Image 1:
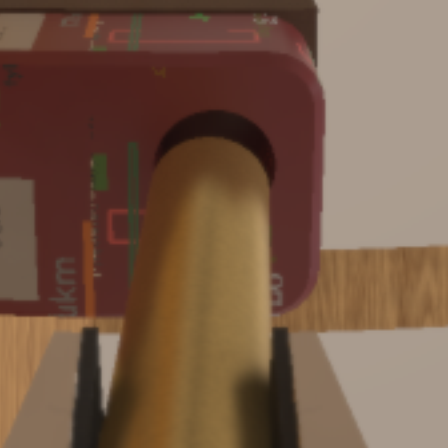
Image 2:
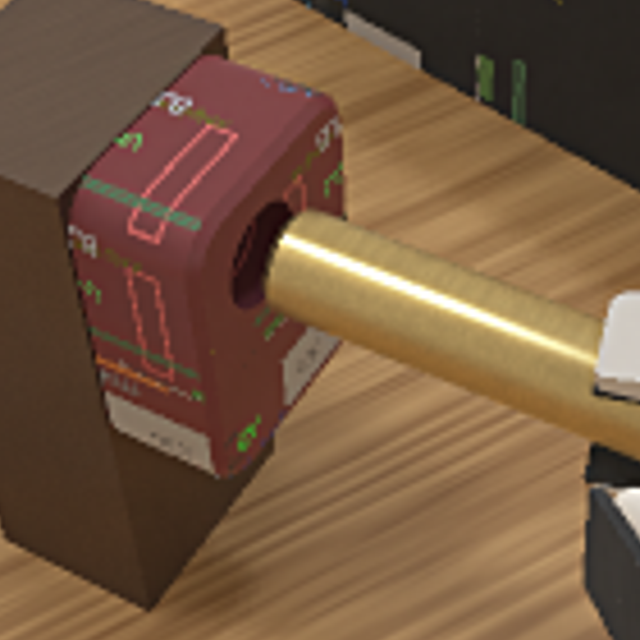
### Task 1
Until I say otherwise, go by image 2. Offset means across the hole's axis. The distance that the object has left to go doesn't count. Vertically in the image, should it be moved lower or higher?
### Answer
Lower

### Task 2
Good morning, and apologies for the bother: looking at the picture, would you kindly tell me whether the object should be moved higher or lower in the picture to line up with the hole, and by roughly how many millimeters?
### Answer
Lower, by 1 mm

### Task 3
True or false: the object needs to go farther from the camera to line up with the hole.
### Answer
False

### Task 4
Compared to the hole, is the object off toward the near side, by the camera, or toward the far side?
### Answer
Toward the far side, 2 mm.

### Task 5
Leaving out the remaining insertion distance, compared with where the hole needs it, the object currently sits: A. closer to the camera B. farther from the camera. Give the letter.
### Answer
B

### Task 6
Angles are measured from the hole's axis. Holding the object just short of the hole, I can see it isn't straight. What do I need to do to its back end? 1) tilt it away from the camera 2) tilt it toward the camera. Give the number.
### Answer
2

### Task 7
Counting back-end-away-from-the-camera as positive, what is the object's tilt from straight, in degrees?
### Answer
4 degrees
